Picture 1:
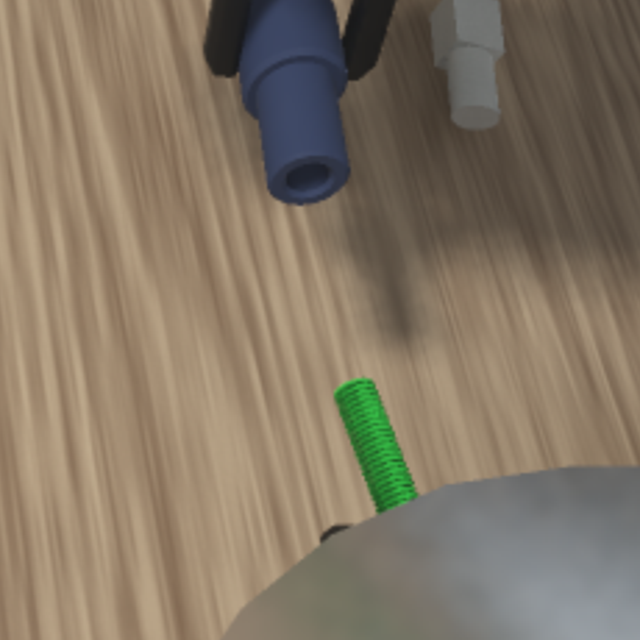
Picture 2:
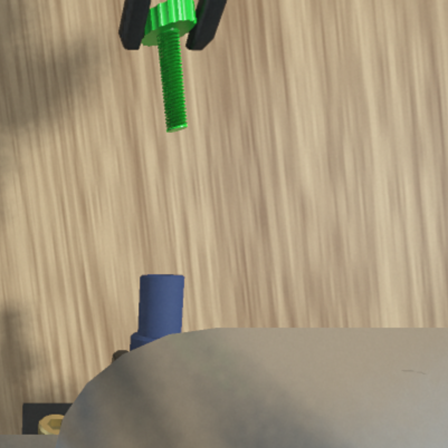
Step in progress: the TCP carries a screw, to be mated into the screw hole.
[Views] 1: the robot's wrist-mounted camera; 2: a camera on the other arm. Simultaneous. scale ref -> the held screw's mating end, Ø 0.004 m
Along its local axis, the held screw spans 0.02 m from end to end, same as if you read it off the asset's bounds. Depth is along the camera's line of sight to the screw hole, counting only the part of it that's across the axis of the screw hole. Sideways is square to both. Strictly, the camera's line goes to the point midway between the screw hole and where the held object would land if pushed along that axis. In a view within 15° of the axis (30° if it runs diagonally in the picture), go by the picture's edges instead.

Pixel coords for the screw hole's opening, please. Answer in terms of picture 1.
(308, 181)

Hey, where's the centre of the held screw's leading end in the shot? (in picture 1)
(353, 388)

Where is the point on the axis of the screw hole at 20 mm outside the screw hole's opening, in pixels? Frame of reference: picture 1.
(332, 337)

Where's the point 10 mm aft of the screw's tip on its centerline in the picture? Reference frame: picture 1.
(389, 481)

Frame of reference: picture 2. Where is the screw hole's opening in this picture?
(162, 274)

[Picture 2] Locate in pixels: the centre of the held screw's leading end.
(177, 129)

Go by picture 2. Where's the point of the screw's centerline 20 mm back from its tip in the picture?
(165, 15)

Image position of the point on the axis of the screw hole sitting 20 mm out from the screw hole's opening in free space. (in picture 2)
(166, 176)

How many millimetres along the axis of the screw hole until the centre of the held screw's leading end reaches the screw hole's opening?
27.9 mm

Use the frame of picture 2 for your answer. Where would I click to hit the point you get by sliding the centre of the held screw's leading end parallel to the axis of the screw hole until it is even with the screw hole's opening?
(169, 275)

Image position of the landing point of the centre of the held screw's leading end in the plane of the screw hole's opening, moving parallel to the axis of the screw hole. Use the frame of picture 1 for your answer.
(316, 158)

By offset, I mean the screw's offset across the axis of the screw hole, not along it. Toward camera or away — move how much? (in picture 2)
3.3 mm away from the camera.

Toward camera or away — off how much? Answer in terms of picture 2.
3.3 mm toward the camera.
